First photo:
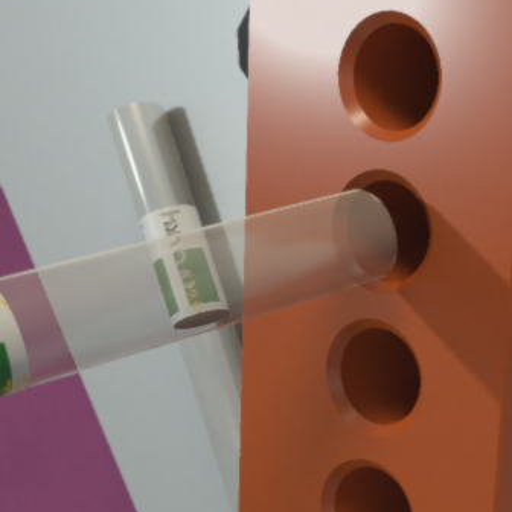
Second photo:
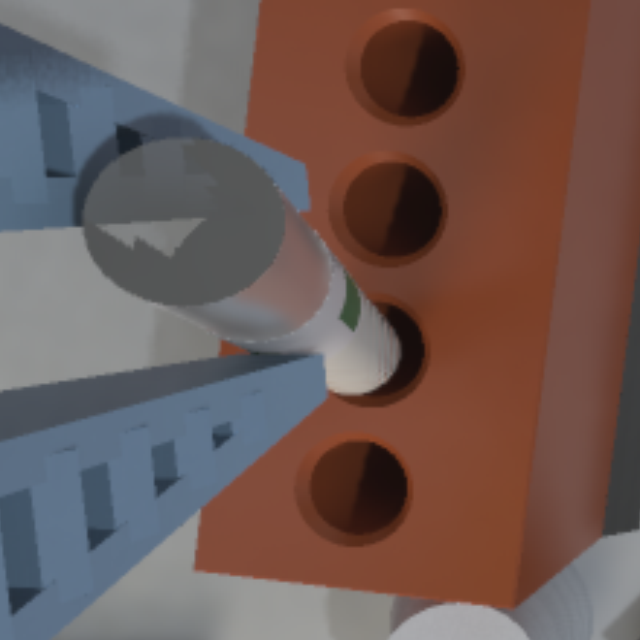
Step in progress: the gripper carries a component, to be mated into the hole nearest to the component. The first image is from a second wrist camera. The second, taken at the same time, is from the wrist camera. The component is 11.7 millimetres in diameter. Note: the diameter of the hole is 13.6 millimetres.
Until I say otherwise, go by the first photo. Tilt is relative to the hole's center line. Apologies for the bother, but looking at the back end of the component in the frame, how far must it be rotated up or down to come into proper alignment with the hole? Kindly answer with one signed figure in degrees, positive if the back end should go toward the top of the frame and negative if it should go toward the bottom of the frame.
+9°
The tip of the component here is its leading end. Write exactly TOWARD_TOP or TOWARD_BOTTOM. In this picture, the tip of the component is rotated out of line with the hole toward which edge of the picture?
TOWARD_TOP
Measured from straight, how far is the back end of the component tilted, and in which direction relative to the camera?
20°, away from the camera
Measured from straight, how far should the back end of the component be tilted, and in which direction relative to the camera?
20°, toward the camera
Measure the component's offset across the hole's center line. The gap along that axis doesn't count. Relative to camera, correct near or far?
Far
